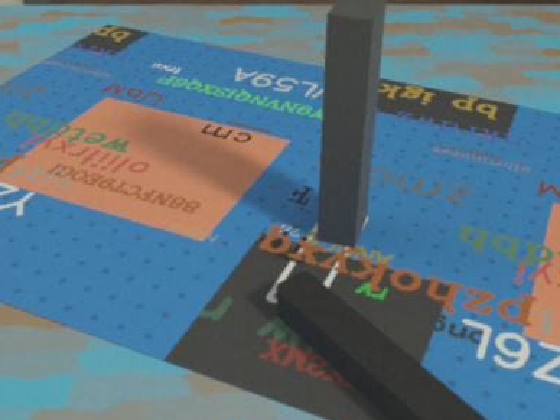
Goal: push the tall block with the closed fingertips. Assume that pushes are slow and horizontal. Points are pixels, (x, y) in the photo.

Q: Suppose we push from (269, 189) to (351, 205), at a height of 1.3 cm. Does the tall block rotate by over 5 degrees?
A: Yes.
